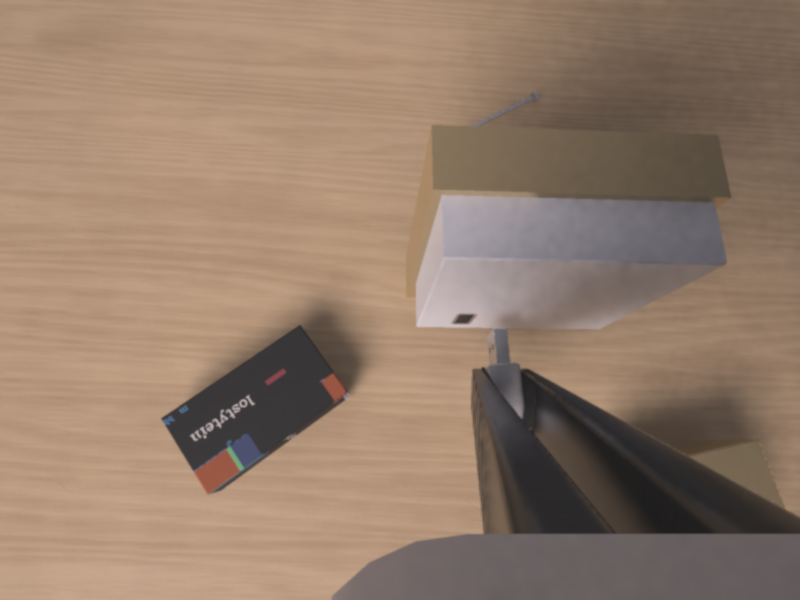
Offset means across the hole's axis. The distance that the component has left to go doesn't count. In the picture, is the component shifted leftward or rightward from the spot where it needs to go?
It's shifted rightward.

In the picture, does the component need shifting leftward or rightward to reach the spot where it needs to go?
It needs shifting leftward.

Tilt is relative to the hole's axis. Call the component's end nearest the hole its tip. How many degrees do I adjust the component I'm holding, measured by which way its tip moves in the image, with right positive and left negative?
2°

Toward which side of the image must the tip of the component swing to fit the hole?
Right

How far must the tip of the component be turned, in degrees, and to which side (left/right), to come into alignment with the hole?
2 degrees, right

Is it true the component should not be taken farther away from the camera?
No

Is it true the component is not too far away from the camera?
Yes
